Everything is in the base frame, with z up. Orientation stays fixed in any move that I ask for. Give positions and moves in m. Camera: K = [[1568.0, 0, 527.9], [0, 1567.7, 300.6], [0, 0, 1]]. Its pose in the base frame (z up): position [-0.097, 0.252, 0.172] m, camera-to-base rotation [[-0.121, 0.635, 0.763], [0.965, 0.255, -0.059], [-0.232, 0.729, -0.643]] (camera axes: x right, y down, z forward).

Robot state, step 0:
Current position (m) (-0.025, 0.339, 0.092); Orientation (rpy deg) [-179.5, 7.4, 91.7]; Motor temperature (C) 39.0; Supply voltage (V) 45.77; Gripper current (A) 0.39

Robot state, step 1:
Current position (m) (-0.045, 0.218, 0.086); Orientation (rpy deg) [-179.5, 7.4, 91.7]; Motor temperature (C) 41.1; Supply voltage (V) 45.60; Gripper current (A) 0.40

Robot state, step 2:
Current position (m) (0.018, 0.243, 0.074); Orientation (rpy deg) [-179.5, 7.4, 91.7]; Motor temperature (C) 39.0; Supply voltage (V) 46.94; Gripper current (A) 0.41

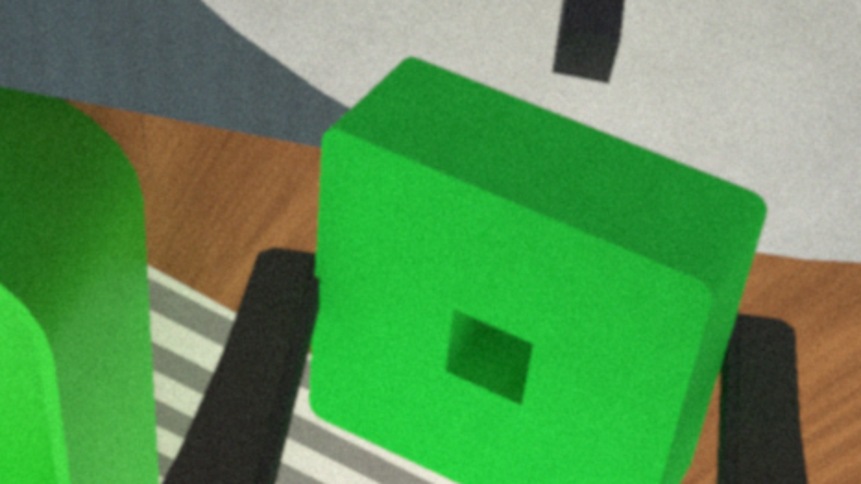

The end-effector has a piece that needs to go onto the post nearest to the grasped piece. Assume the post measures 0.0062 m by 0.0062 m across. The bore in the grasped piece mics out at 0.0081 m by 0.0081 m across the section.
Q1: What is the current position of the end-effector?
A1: (0.018, 0.243, 0.074)
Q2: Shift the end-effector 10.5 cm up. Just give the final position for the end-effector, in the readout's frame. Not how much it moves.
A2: (0.018, 0.243, 0.179)
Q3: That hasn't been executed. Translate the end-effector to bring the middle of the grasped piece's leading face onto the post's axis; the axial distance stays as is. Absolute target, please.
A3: (0.012, 0.243, 0.074)
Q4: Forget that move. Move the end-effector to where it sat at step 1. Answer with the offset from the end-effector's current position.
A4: (-0.063, -0.025, 0.012)
